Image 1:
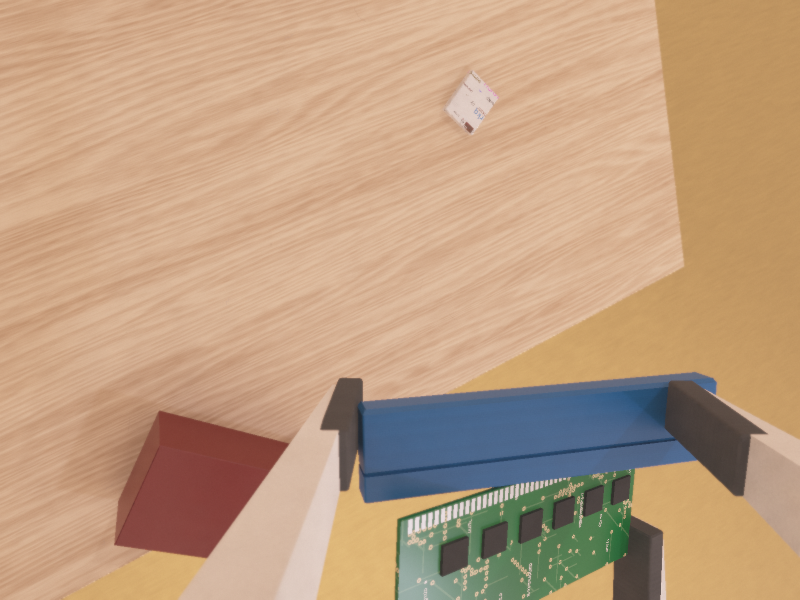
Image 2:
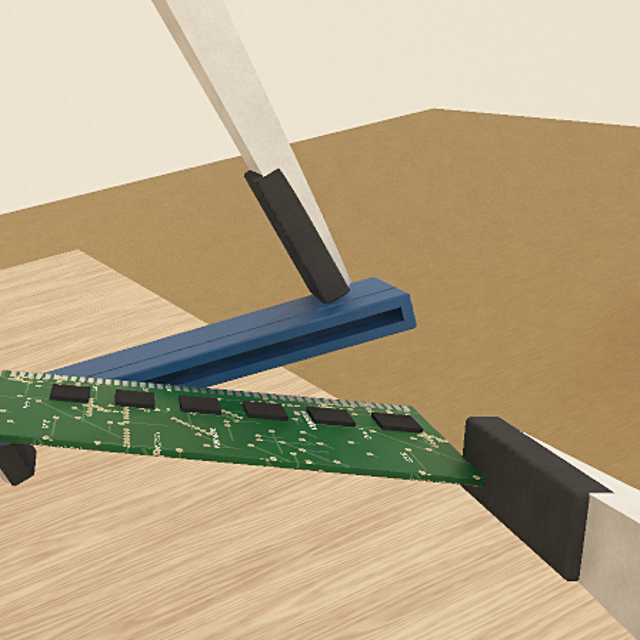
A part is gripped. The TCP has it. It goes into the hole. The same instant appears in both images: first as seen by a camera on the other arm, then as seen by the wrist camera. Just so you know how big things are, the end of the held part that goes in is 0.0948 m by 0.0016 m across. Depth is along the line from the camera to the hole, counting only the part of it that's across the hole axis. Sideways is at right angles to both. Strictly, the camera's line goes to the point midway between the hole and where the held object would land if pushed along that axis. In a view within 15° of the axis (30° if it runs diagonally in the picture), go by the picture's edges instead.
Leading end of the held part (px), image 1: [536, 474]
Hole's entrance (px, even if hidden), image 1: [544, 473]
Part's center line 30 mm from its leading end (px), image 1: [530, 572]
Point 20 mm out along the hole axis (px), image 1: [542, 541]
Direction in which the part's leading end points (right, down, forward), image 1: [0.03, -0.99, -0.14]
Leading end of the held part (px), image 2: [204, 390]
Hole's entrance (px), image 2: [199, 372]
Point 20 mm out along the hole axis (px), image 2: [212, 398]
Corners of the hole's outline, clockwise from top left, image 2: [5, 420], [397, 308], [400, 321], [9, 433]
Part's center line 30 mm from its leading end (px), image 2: [219, 439]
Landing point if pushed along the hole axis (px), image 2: [203, 388]
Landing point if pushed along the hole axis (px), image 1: [537, 467]
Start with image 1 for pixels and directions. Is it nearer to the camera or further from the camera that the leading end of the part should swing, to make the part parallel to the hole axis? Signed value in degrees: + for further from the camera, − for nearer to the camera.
-1
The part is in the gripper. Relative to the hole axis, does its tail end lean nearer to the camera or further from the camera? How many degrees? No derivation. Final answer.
Nearer, 1°
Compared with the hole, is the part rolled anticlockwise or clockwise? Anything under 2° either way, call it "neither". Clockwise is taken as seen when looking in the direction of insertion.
Clockwise
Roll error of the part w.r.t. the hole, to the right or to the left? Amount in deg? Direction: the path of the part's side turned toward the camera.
Right, 21°
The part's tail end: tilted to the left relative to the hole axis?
Yes
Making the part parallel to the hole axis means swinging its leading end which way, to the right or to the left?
Left
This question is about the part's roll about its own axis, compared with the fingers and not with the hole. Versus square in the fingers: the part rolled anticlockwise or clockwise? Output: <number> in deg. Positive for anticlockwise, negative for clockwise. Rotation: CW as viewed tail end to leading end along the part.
-4
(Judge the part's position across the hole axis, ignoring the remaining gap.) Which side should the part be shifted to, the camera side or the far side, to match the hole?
The camera side, 4 mm.
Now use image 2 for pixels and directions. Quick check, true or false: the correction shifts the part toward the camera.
True
